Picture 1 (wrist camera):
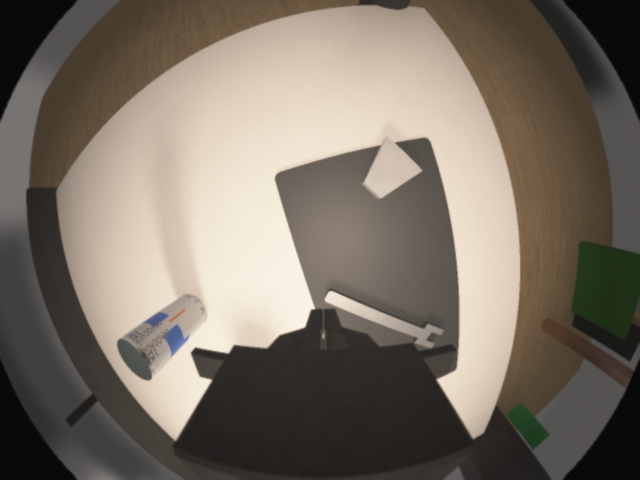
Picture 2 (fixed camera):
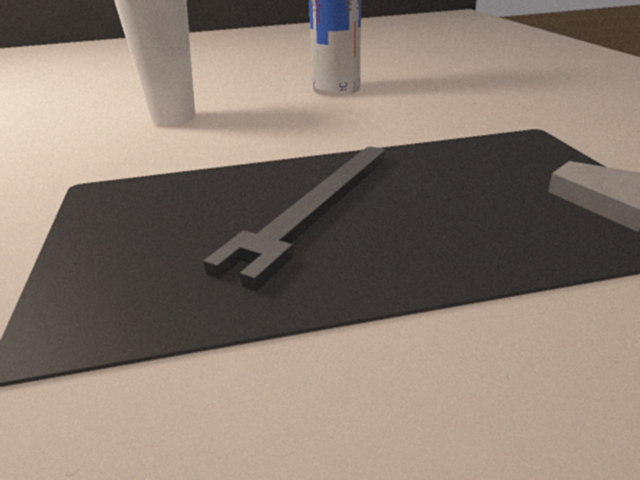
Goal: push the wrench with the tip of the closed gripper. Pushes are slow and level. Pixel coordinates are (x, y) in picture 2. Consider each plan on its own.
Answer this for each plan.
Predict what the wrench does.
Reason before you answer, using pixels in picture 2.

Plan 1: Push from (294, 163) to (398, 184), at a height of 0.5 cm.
Center of mass: (310, 207)
Looking along the push, its line passes 5.5 cm left of the center of mass.
Pushing on the left turns it clockwise.
Answer: It slides, and turns clockwise by about 30° (seen from above).

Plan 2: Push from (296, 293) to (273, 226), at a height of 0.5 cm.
Center of mass: (310, 207)
Looking along the push, its line passes 2.7 cm left of the center of mass.
Pushing on the left turns it clockwise.
Answer: It slides, and turns clockwise by about 15° (seen from above).
